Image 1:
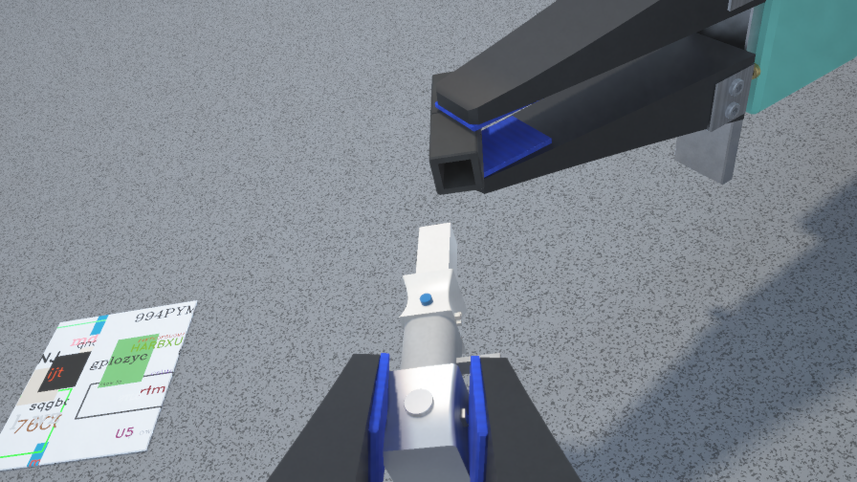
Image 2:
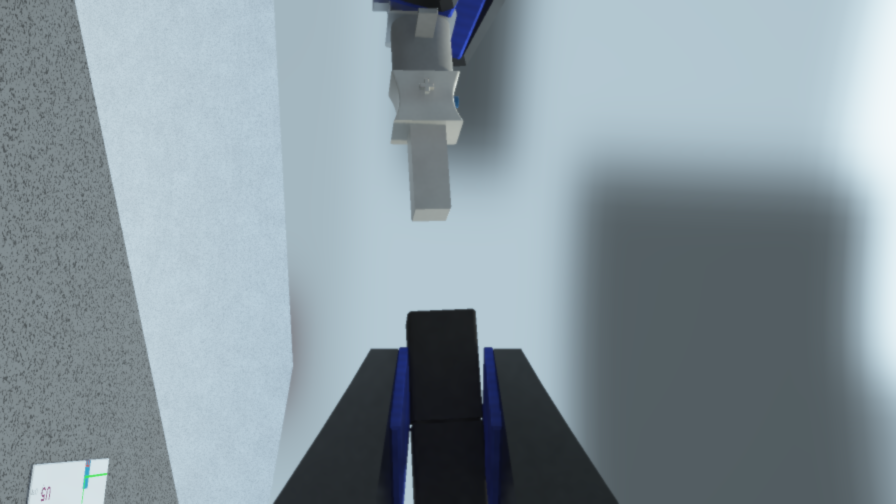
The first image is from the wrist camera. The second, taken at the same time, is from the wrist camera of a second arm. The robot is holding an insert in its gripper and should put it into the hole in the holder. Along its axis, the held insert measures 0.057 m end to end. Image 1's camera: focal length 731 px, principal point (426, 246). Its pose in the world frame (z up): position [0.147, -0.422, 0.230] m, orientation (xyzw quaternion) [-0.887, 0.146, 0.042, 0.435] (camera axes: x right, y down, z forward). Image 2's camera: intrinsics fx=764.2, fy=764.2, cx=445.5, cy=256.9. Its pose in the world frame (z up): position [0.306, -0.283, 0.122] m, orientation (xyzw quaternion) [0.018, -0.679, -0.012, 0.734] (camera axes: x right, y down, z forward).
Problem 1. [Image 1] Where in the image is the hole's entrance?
(457, 174)
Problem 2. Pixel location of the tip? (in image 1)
(438, 235)
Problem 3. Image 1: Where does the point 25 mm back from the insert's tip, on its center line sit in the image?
(434, 321)
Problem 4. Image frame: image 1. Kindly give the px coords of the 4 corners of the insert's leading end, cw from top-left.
(419, 226), (450, 221), (457, 244), (427, 248)
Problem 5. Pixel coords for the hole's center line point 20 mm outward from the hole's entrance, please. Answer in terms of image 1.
(457, 230)
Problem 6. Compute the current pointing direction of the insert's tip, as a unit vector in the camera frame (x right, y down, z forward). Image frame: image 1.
[0.05, -0.70, 0.71]
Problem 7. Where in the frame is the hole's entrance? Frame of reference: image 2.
(439, 316)
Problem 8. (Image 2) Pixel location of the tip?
(431, 215)
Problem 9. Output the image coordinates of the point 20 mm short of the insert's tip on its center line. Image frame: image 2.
(425, 122)
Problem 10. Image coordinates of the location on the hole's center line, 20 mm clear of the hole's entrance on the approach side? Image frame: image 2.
(433, 211)
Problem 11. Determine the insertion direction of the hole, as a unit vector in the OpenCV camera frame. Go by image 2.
[0.06, 0.96, -0.27]
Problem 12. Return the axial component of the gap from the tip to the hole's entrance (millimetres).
20.8
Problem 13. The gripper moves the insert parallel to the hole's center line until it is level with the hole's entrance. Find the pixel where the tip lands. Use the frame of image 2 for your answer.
(436, 320)
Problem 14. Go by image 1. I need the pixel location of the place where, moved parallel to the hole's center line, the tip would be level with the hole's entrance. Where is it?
(439, 177)
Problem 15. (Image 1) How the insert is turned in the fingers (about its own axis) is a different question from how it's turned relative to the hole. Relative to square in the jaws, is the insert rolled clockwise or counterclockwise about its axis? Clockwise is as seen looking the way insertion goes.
counterclockwise
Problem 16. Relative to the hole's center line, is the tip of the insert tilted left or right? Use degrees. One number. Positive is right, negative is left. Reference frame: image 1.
1
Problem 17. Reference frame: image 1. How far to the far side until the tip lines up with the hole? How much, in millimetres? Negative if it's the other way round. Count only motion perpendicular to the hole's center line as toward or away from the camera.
-1.0
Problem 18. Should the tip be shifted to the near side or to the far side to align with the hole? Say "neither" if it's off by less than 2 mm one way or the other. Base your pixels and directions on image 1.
neither
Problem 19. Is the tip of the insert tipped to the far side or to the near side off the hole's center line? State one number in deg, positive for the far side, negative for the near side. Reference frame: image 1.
0
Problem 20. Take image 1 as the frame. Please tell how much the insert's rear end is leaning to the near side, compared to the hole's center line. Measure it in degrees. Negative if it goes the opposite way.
0
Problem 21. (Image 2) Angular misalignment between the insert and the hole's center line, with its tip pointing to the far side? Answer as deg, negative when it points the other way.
-1
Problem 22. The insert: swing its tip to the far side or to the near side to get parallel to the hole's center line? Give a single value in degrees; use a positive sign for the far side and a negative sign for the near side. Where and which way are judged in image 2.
1
